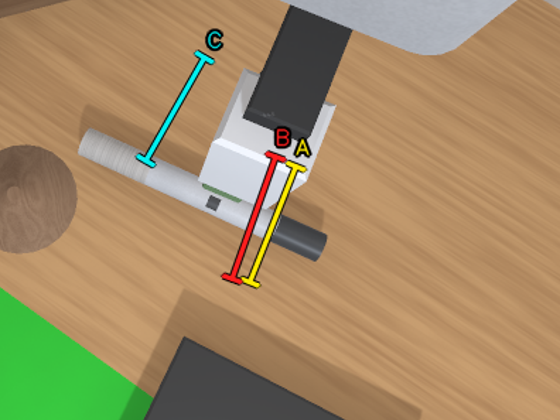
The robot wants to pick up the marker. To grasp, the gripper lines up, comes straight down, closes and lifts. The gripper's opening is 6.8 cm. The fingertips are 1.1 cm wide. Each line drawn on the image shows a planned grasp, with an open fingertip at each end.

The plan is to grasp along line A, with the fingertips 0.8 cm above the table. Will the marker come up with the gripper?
Yes
